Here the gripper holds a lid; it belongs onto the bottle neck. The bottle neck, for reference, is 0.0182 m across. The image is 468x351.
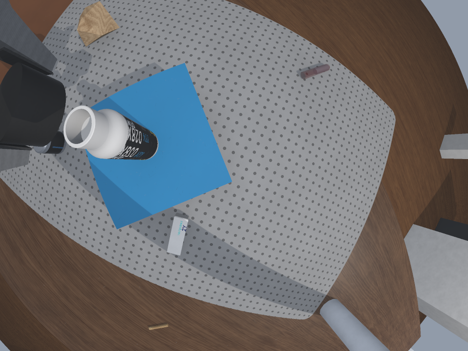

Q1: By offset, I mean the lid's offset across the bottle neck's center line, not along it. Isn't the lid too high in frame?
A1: Yes
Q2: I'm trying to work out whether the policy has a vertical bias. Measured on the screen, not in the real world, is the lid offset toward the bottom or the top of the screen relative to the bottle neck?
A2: Top
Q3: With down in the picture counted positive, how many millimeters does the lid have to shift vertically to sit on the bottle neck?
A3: 1 mm
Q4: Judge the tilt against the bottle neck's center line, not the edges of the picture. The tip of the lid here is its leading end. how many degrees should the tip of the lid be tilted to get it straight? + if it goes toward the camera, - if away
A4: -10°
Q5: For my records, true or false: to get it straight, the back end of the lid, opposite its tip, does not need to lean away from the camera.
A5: True
